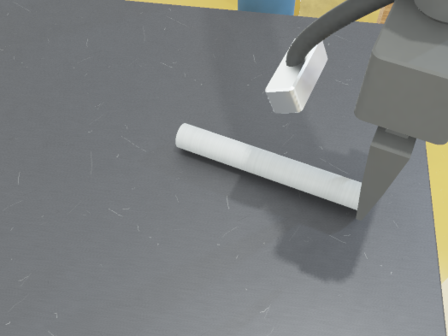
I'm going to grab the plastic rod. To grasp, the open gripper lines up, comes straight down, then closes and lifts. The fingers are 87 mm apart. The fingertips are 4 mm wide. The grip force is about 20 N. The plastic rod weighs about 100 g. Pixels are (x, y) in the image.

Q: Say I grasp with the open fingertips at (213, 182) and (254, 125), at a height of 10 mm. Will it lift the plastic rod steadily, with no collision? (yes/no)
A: yes
